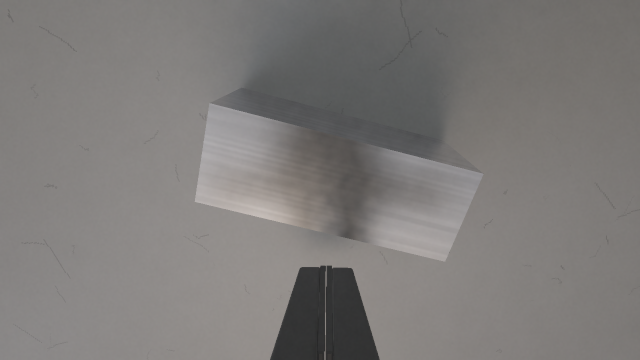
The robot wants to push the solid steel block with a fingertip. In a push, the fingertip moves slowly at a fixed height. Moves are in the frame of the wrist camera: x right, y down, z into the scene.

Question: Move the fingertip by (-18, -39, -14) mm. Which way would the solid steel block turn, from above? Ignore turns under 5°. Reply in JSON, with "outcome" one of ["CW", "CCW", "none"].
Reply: {"outcome": "CW"}

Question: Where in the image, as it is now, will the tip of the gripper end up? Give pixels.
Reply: (255, 142)

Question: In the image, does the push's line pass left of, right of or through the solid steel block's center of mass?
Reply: Left of it

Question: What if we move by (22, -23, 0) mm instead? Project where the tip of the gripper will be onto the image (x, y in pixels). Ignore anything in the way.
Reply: (398, 199)
